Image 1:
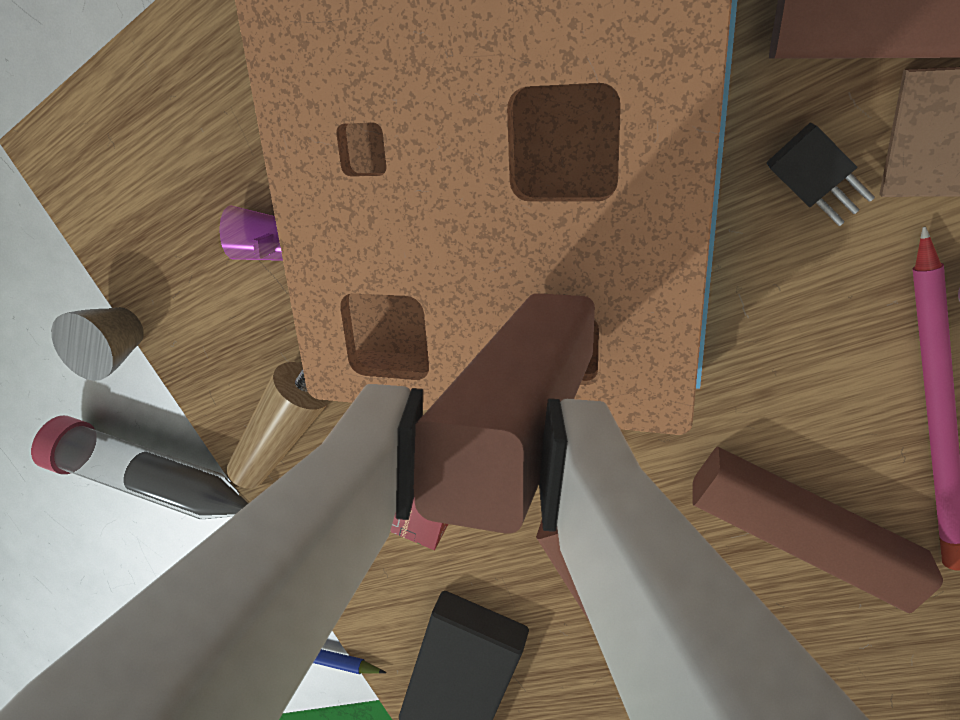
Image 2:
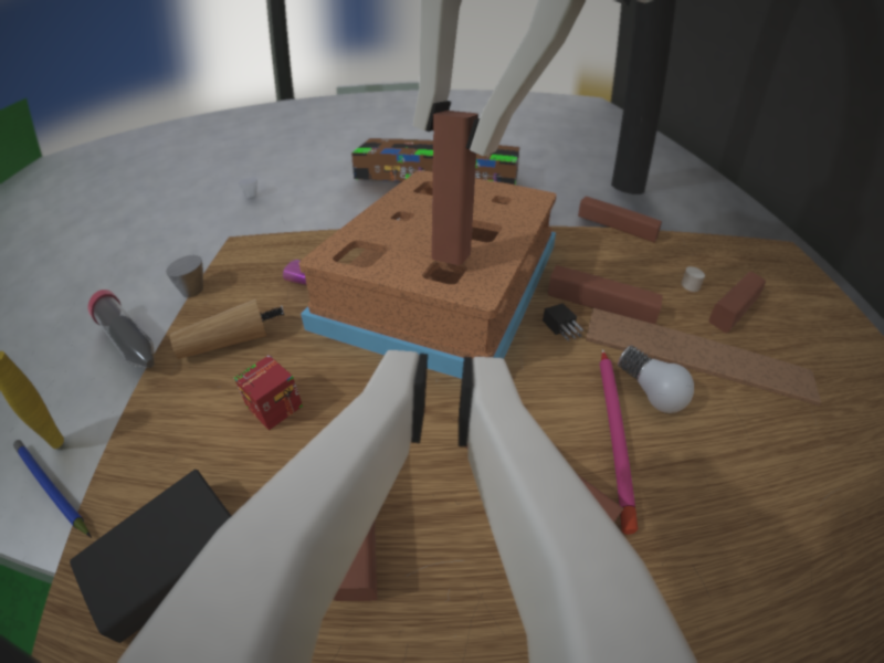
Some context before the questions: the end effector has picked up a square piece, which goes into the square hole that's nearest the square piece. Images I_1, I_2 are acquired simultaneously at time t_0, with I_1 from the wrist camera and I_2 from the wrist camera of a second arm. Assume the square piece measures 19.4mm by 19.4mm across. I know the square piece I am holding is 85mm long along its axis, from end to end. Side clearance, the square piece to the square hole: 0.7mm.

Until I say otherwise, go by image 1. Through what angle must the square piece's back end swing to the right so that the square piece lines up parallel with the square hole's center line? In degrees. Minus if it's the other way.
2
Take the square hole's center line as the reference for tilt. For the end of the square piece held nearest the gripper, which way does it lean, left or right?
left
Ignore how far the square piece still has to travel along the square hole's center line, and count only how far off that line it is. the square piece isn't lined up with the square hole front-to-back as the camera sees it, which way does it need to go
back, away from the camera
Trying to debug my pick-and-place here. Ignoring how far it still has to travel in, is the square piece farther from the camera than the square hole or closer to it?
Closer
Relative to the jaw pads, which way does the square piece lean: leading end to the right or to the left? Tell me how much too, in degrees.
Right, 15 degrees
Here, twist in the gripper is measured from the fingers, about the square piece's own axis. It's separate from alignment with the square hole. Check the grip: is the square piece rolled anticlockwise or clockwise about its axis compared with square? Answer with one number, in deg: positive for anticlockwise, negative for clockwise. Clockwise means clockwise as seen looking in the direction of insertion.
5
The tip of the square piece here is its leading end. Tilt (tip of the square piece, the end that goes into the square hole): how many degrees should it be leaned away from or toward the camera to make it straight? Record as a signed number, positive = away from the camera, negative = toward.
-4°
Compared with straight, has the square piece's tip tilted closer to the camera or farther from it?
Farther from the camera.
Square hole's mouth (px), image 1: [562, 349]
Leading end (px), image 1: [559, 327]
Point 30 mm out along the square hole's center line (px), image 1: [542, 394]
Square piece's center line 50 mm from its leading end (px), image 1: [516, 396]
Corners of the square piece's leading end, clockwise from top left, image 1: [526, 292], [595, 296], [592, 362], [525, 356]
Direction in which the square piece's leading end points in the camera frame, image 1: [0.29, -0.34, 0.89]
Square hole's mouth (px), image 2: [445, 271]
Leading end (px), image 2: [451, 255]
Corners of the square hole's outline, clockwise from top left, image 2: [436, 259], [467, 266], [455, 284], [421, 277]
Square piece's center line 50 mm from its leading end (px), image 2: [454, 175]
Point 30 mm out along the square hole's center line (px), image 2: [445, 226]
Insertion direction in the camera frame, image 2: [0.00, 0.76, 0.65]
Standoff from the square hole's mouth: 6.0 mm
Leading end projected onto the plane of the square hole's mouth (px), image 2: [451, 264]
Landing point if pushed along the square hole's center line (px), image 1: [563, 320]
